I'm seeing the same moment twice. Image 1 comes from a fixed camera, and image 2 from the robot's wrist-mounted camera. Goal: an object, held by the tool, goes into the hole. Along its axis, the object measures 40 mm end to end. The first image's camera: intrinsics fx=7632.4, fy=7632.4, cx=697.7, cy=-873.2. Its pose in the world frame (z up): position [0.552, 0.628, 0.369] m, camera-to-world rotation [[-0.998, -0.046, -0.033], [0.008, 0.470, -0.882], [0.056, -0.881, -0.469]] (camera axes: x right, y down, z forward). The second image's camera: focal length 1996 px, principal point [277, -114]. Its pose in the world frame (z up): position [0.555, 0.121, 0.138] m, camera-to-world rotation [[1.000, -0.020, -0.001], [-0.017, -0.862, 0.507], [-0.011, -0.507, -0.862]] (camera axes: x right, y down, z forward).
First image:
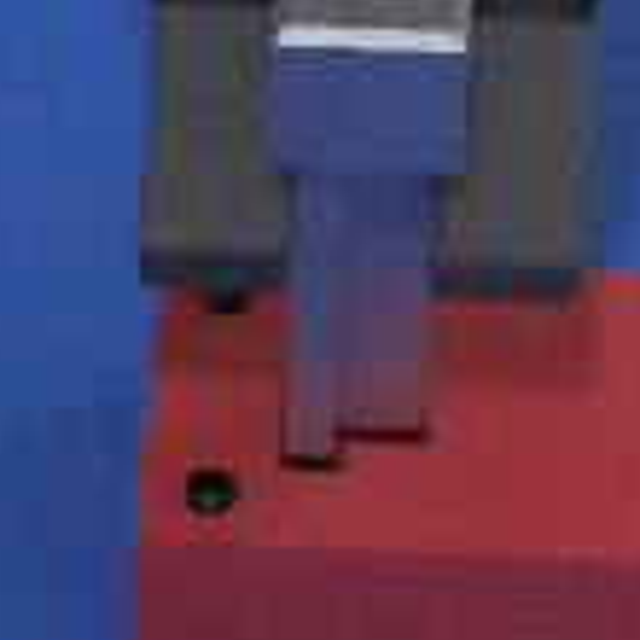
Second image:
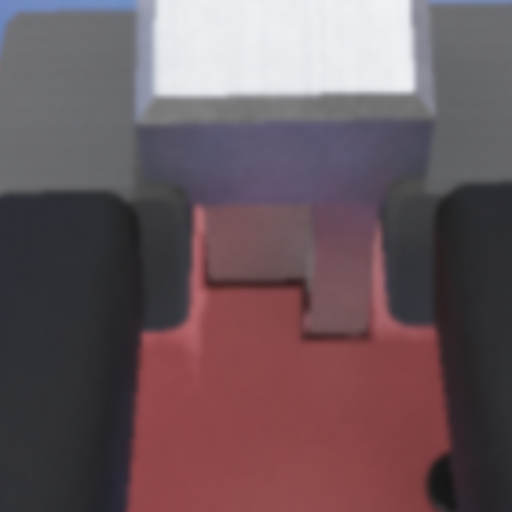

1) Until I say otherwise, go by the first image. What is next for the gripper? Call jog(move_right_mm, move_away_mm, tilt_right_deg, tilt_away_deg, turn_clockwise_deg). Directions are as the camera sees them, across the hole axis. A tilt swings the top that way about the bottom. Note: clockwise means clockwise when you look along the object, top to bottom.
jog(0.1, -0.2, 0, 0, 0)
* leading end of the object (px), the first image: [354, 421]
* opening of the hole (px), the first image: [356, 424]
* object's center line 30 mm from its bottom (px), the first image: [368, 93]
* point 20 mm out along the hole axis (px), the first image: [365, 208]
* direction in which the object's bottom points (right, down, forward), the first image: [-0.05, 0.88, 0.47]
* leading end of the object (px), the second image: [287, 261]
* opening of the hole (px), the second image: [285, 258]
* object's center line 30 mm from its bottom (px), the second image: [283, 66]
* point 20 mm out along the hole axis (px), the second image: [283, 138]
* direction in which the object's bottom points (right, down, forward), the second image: [0.01, 0.51, 0.86]
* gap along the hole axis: 0.2 mm
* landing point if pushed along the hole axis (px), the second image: [287, 261]
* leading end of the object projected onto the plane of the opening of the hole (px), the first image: [354, 423]
